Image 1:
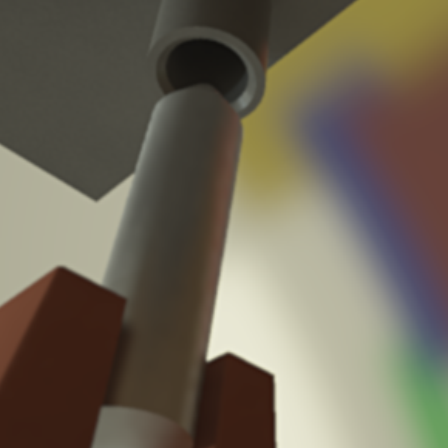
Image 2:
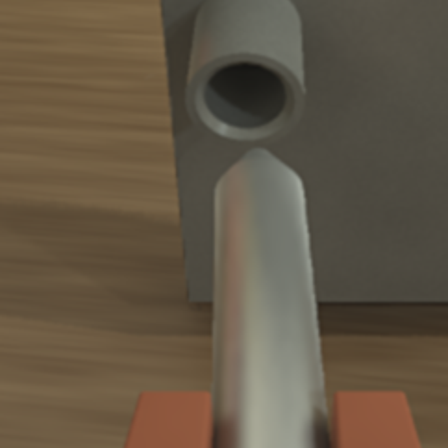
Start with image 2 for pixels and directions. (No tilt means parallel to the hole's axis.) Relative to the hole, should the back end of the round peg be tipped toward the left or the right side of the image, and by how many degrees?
Toward the left side, 3 degrees
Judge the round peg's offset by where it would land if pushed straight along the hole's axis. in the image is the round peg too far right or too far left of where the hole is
too far right
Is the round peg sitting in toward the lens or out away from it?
out
